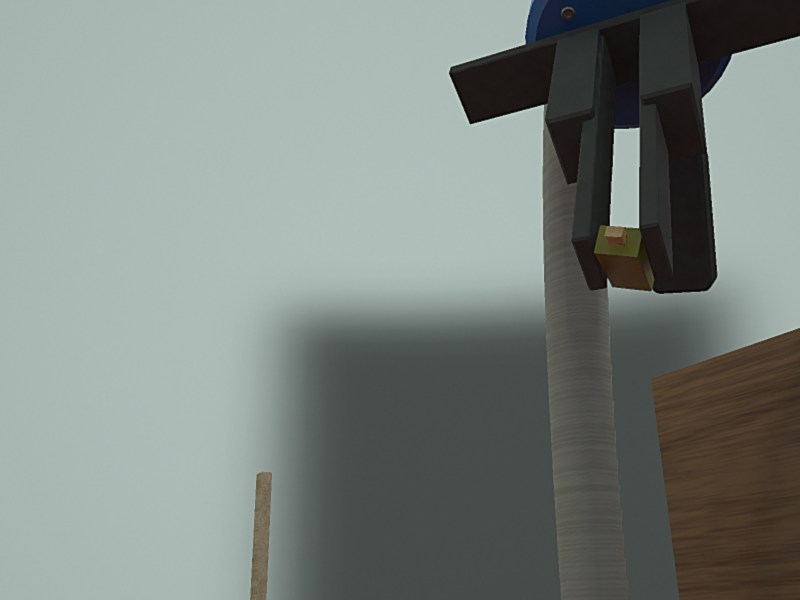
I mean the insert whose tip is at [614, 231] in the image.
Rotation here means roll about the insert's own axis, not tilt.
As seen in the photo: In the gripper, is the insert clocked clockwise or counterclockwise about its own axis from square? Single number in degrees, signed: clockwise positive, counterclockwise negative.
16

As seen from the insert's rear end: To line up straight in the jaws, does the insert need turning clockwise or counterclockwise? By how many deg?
16 degrees clockwise
